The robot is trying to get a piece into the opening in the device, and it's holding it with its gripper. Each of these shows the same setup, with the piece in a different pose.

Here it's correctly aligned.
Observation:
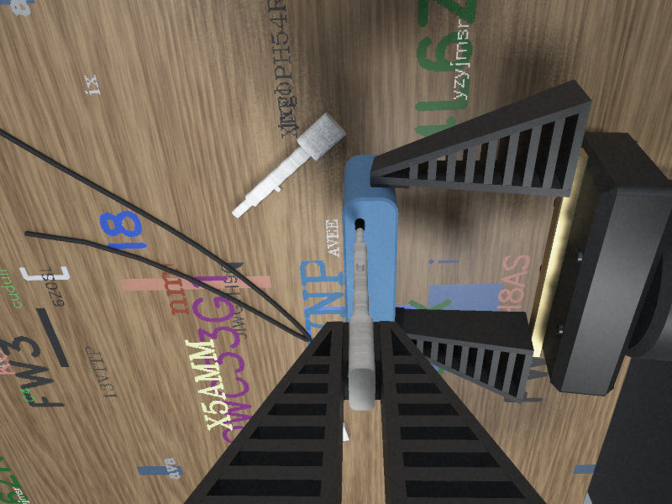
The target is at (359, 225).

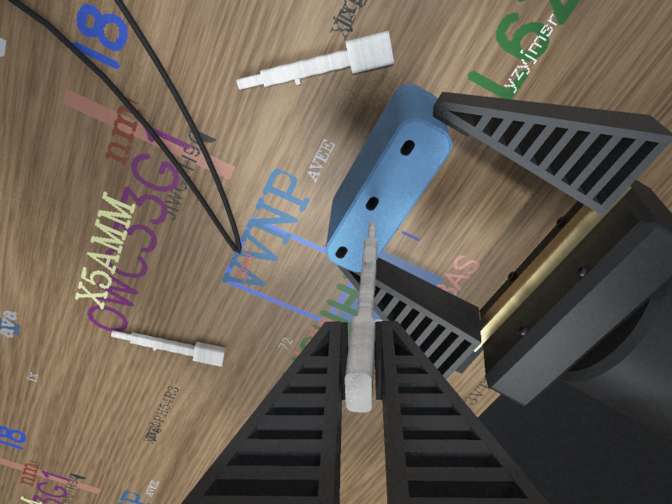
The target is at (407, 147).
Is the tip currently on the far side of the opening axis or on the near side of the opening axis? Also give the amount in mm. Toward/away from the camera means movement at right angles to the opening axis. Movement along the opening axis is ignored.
far side, 25.2 mm
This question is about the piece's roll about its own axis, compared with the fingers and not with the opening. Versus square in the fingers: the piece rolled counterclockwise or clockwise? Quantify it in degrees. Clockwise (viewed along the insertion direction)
0°
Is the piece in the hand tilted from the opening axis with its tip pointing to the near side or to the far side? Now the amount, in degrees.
near side, 2°
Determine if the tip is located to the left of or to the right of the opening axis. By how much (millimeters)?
left, 14.0 mm
